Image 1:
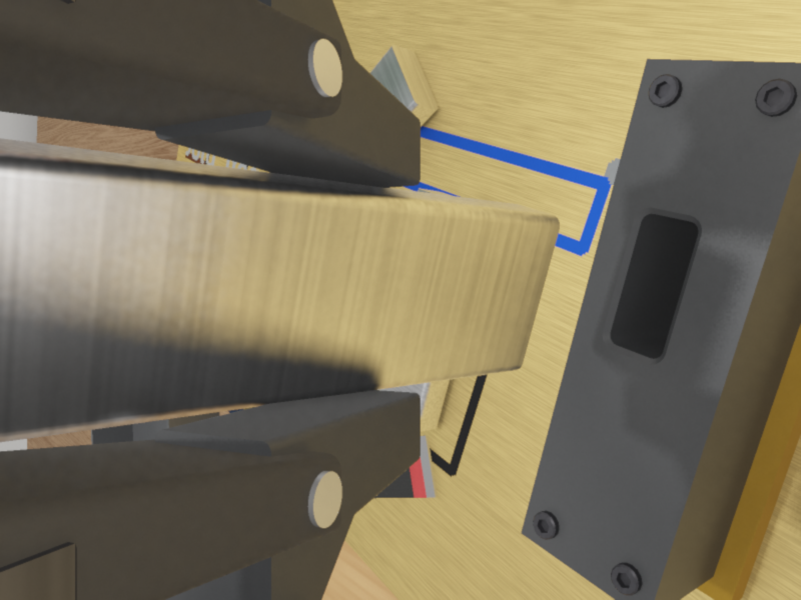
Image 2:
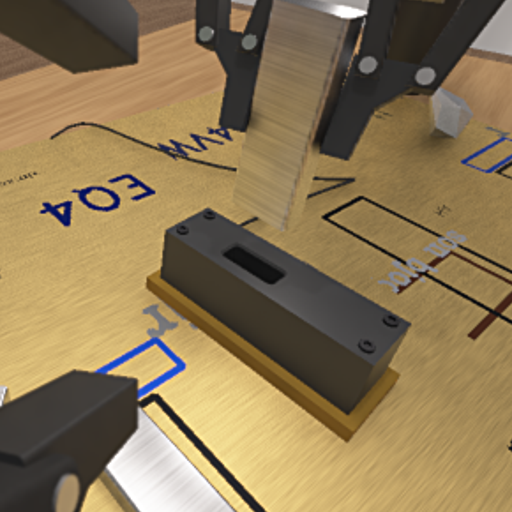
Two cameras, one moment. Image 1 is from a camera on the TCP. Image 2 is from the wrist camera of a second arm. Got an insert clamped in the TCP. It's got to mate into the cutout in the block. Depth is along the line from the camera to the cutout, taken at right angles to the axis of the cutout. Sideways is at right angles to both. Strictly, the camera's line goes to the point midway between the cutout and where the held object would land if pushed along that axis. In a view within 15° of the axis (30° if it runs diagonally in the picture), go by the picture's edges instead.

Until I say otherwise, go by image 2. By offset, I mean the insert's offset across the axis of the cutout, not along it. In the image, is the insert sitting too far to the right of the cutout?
No
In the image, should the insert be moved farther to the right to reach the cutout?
Yes
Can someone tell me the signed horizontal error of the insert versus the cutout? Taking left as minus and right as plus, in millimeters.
-0.8 mm
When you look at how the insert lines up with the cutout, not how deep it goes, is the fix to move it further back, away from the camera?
Yes
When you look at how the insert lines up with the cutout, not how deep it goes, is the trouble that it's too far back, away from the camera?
No
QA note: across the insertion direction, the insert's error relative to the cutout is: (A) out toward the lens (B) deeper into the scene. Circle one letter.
A
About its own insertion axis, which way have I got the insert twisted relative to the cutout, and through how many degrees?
Clockwise, through 2 degrees.
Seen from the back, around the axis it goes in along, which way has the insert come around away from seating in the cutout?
Clockwise
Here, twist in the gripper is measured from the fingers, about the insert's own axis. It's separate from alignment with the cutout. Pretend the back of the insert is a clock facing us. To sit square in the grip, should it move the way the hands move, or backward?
It should move backward, 19°.
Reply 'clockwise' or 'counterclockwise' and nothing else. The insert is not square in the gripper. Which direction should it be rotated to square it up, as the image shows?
counterclockwise
